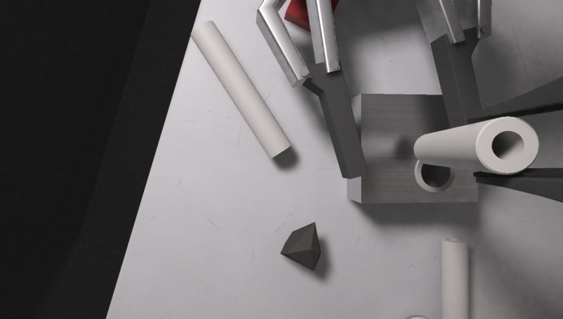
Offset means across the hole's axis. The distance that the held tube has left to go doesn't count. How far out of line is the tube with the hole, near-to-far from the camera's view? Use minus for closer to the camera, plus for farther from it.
-11.1 mm
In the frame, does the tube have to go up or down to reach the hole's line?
It has to go down in the frame.
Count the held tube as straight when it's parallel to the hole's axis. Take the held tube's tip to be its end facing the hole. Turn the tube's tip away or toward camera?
toward
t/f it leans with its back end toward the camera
true
